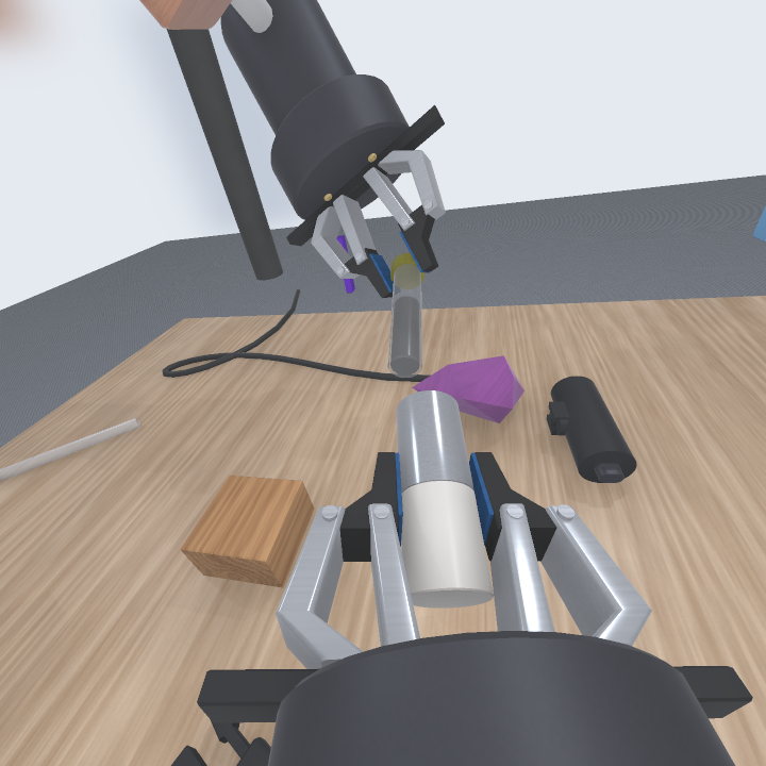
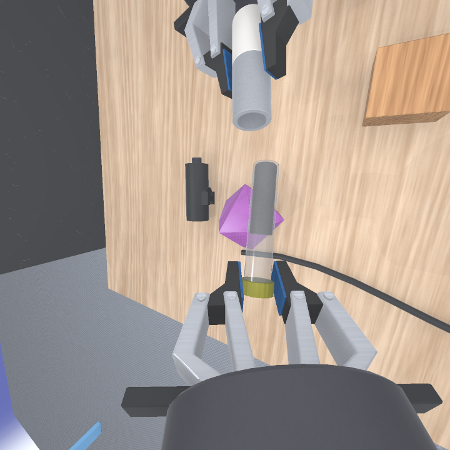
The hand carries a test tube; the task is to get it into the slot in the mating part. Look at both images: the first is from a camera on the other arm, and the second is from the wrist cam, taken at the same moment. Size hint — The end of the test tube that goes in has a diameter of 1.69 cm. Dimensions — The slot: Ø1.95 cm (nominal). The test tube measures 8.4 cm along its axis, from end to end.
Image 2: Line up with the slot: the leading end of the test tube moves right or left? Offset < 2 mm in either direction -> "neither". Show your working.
Tip at (266, 164), slot at (251, 121)
Gap along the axis ≈ 29.5 mm
Pushed straight in, it lands at (265, 120)
Its miss has a component of 13.9 px right
Scale that way ≈ 1.52 px/mm
Offset = 13.9 / 1.52 = 9.1 mm
Answer: left
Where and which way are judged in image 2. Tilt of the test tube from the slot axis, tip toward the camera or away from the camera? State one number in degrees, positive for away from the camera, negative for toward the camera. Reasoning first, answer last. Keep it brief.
If it were straight, the test tube would be seen about 70° from end-on
It's seen about 69° from end-on
Its rear end leans 70 - 69 = 1° toward the camera, so its tip points away from the camera
Answer: 1
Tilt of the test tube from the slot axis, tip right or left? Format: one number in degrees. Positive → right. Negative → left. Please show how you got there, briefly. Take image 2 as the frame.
Tip at (266, 164)
50 mm back along its center line: (260, 240)
If it were straight, that would be at (267, 240)
The difference has a component of 6.9 px left
At about 1.59 px/mm, that's 6.9 / 1.59 = 4.3 mm
Its rear end leans asin(4.3 / 50) = 5° that way, so its tip points right
Answer: 5
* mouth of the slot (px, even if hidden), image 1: (427, 409)
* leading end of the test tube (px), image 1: (405, 368)
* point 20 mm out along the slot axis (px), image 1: (423, 375)
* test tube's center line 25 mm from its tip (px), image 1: (406, 332)
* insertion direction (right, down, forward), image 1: [0.01, 0.75, -0.67]
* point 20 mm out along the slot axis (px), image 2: (252, 150)
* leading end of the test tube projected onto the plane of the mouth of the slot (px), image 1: (408, 417)
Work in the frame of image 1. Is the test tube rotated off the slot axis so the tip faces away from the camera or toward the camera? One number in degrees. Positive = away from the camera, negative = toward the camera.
3
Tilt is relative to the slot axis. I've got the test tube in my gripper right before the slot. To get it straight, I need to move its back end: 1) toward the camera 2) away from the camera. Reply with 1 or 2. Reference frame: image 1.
2
